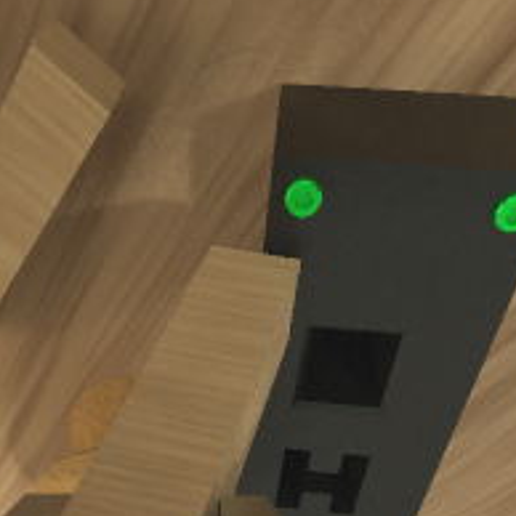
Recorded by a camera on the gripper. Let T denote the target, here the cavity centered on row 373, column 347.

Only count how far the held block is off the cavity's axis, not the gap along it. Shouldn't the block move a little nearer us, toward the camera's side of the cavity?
No
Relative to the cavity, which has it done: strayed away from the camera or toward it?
toward
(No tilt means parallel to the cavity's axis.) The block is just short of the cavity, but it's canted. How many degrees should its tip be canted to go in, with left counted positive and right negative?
+10°
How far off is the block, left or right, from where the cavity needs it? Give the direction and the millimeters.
18.3 mm left
